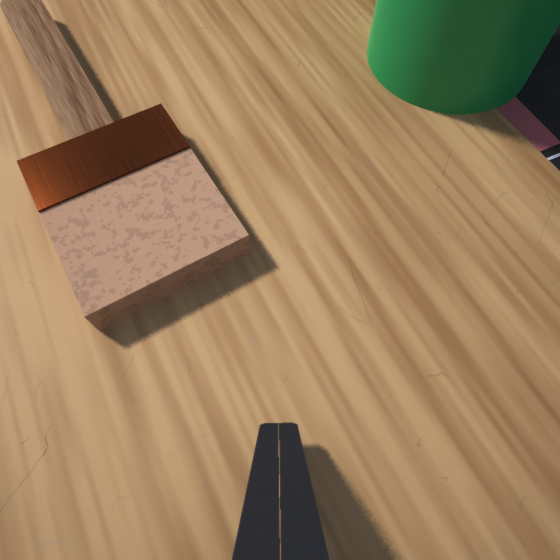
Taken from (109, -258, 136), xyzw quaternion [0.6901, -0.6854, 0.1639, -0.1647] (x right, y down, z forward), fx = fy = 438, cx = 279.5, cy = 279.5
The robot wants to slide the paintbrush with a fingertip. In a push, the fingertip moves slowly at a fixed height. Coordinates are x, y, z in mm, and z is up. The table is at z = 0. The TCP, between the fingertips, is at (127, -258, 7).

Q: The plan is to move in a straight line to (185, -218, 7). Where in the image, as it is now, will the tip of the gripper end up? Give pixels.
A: (163, 250)

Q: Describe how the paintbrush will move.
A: It slides along with almost no turn.
